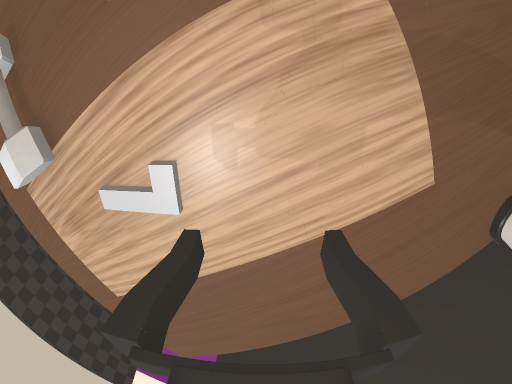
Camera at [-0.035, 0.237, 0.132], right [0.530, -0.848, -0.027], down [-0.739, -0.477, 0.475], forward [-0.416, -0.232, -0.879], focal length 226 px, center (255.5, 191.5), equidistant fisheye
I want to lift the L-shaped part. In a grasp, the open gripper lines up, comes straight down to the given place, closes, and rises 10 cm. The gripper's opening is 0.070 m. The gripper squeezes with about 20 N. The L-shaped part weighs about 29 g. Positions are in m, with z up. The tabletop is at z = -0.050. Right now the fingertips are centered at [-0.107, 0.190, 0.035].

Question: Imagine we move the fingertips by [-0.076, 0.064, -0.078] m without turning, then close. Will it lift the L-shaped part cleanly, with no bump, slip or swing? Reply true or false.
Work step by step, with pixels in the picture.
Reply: Open fingertips: [137, 209] and [199, 211]
Their height above the table: 0.007 m
Way in: a finger hits the L-shaped part at [132, 204].
Answer: false
